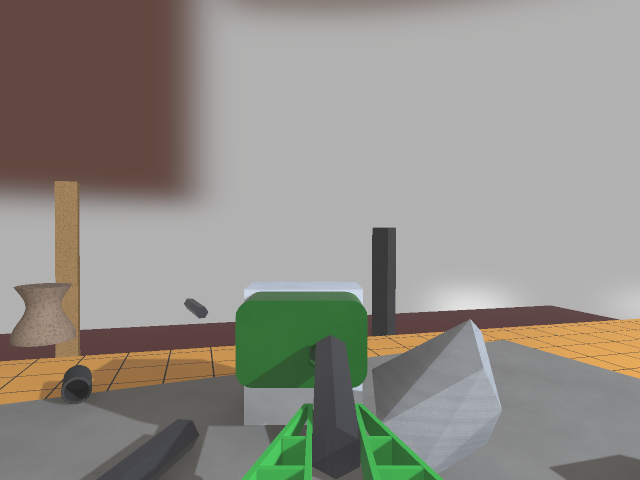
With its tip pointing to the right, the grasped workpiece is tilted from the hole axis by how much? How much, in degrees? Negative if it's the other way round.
1

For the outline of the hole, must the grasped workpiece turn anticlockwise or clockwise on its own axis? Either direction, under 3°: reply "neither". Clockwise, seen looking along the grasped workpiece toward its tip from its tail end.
neither

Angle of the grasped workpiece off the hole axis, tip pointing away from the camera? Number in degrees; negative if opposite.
-5

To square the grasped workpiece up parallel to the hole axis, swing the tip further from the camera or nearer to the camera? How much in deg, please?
further, 5°

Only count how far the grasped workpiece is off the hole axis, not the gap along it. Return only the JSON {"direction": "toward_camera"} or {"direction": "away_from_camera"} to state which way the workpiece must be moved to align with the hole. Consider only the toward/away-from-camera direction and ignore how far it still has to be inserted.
{"direction": "away_from_camera"}

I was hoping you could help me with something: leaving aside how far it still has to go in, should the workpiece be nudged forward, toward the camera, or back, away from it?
back
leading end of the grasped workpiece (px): (330, 350)
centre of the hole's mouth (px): (324, 356)
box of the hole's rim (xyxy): [309, 340, 339, 371]
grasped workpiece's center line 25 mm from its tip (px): (331, 372)
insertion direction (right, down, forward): [-0.01, -0.02, 1.00]
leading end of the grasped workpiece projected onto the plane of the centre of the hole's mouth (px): (330, 347)
